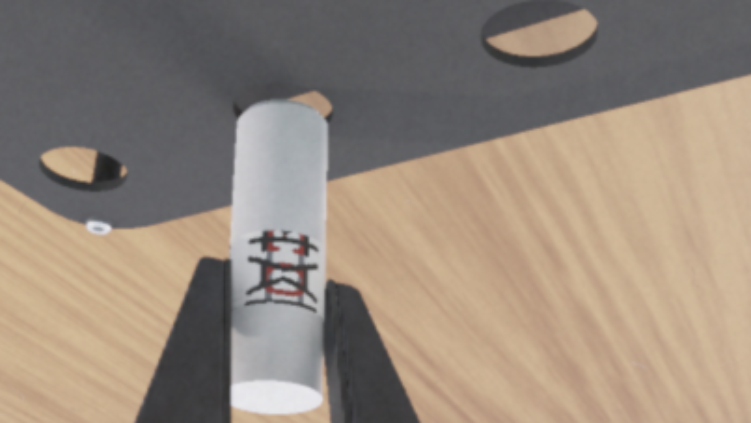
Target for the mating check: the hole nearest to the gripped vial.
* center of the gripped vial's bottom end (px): [282, 121]
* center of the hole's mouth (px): [282, 111]
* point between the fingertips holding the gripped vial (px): [275, 281]
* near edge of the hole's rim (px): [285, 83]
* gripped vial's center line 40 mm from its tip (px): [271, 393]
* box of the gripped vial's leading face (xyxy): [242, 99, 322, 141]
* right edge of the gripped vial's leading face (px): [322, 123]
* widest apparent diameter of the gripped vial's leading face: 81 px
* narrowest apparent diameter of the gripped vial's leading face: 42 px
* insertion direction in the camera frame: [0.10, -0.88, 0.47]
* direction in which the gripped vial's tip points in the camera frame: [0.06, -0.88, 0.47]
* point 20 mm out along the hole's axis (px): [272, 237]
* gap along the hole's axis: 1.8 mm
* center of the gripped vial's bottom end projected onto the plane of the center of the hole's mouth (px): [283, 110]
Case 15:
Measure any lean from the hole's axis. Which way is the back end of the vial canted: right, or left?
It's canted right.
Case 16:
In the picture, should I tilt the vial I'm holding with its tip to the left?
No
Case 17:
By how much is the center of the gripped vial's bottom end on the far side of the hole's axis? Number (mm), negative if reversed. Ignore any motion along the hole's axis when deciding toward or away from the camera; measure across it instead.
-0.1
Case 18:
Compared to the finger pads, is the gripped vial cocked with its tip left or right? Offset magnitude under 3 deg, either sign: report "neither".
left
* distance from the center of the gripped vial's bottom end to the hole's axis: 0.2 mm
